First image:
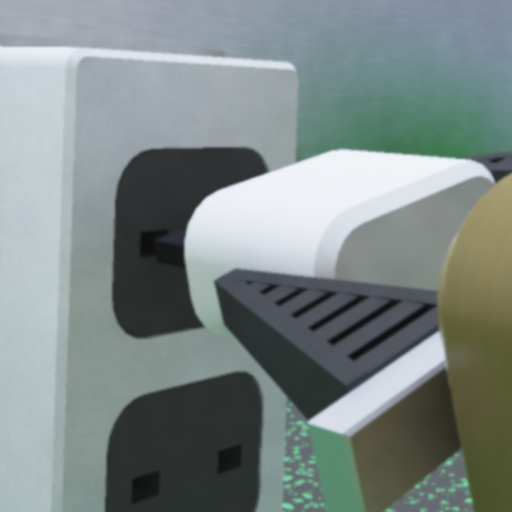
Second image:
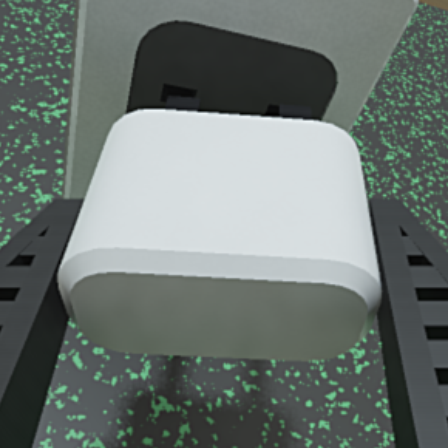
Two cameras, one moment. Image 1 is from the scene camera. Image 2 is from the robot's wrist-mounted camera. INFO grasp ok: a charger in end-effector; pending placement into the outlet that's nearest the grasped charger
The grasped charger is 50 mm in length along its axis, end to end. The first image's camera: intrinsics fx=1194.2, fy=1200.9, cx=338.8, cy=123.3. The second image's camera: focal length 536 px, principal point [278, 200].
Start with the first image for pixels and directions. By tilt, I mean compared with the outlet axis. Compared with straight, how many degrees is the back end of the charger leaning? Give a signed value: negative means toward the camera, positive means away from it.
-8.1°
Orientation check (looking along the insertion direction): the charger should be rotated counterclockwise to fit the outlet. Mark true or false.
False
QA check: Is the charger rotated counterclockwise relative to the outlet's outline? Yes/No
Yes
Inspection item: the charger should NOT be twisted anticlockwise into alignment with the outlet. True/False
True
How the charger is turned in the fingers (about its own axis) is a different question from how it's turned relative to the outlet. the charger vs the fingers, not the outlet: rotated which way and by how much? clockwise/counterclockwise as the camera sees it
clockwise, 5.1°
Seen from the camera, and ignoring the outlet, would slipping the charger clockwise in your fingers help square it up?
No
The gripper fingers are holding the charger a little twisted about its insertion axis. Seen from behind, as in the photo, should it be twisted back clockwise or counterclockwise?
Counterclockwise
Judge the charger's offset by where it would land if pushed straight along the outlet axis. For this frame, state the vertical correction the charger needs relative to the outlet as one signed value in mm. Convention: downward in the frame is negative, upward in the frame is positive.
-2 mm
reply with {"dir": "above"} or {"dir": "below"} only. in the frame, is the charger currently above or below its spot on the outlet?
{"dir": "above"}
